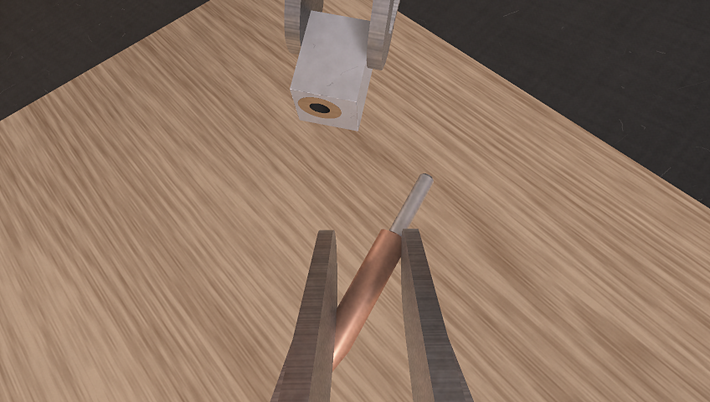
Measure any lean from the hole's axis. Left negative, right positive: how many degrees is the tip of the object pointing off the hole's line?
17°
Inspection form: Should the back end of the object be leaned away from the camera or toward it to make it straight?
The back end should be leaned 2° toward the camera.
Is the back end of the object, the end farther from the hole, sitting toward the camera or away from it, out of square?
Away from it
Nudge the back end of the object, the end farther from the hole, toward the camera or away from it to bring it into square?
Toward the camera
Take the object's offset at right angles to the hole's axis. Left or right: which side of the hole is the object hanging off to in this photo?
right
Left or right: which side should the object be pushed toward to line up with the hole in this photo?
left
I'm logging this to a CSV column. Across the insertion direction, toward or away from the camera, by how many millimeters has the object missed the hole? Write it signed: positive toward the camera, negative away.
-17
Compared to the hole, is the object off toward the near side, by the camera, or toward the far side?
Toward the far side, 17 mm.
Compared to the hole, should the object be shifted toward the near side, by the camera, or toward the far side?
Toward the near side, 17 mm.
